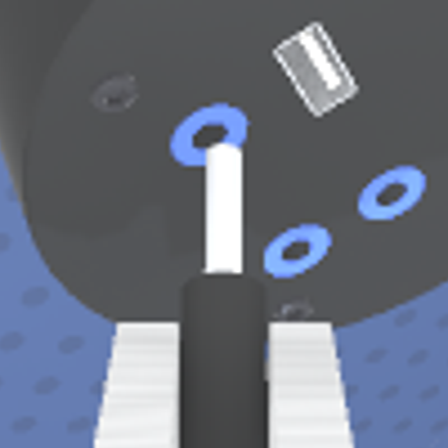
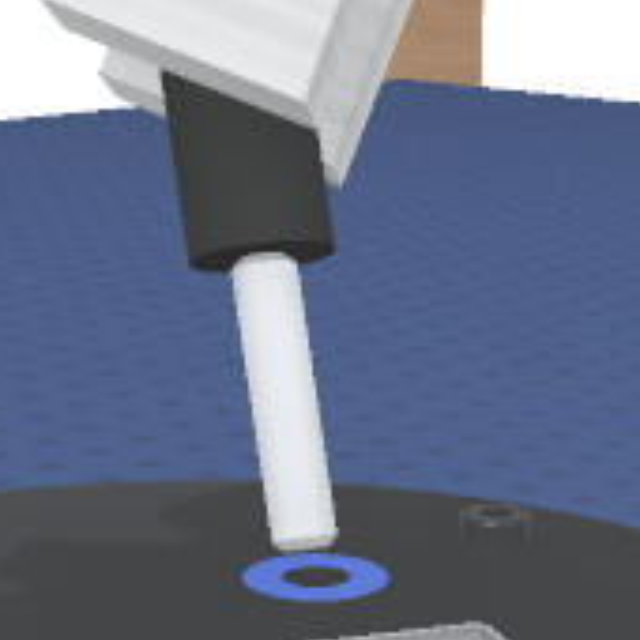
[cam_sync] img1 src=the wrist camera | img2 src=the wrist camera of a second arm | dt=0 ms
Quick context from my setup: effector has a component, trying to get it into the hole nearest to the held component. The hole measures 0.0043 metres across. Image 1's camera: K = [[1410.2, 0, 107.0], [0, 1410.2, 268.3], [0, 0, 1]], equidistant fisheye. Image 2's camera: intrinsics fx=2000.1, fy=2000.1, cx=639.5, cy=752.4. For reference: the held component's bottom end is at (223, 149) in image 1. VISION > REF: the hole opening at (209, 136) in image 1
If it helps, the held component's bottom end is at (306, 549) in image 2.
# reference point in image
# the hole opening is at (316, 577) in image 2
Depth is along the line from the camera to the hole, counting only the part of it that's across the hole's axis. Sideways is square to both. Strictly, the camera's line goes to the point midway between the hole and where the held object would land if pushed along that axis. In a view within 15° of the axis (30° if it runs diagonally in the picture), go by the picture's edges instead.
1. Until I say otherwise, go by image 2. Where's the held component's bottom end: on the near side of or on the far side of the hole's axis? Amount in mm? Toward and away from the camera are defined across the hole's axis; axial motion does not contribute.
0.8 mm to the near side

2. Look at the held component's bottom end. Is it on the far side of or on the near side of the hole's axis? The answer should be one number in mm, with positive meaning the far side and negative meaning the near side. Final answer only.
-0.8

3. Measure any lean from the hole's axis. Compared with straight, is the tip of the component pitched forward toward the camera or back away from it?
The tip is pitched forward toward the camera.

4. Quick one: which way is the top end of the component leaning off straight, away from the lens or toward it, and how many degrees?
Away from the lens, 21°

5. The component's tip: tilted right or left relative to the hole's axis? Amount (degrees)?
8 degrees right

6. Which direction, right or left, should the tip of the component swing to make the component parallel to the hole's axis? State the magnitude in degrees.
8 degrees left
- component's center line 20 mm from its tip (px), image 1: (223, 309)
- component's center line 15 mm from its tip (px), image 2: (270, 306)
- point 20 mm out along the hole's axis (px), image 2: (311, 254)
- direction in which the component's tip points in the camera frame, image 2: [0.14, 0.99, 0.07]
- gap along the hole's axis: 2.1 mm
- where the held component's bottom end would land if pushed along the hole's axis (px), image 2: (306, 581)
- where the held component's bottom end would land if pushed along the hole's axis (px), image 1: (217, 137)
